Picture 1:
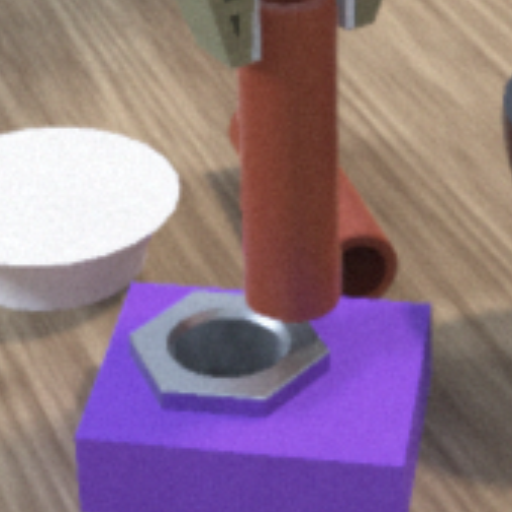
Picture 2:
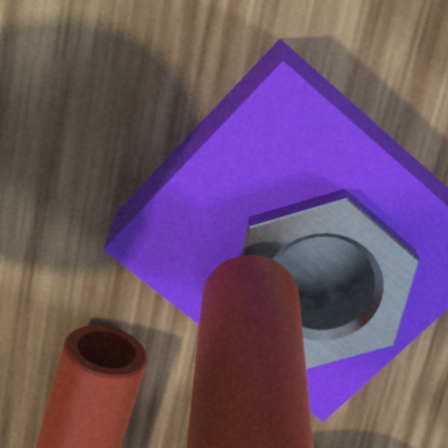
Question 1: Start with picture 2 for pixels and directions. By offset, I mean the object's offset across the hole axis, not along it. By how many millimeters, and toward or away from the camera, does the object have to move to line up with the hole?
2.4 mm away from the camera.

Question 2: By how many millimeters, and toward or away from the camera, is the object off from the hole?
2.4 mm toward the camera.

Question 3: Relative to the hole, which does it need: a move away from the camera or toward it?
away

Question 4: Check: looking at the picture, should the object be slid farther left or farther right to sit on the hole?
Farther right

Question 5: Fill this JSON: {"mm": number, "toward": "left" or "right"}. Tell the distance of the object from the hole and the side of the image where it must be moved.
{"mm": 16.3, "toward": "right"}

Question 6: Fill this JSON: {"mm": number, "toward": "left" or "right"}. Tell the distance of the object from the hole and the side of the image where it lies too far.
{"mm": 16.3, "toward": "left"}
